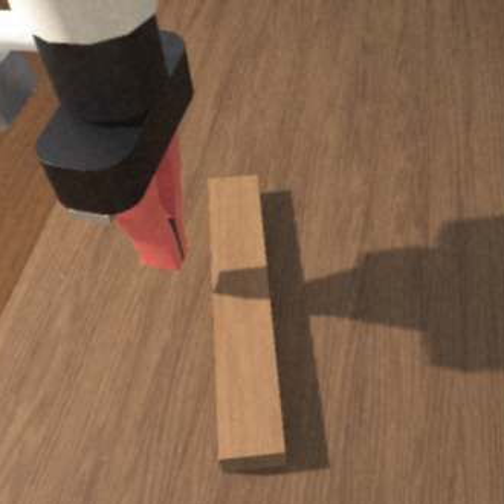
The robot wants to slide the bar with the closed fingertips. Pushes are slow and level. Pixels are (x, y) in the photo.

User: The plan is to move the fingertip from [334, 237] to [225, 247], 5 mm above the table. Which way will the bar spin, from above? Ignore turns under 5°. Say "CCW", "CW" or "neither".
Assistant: CCW
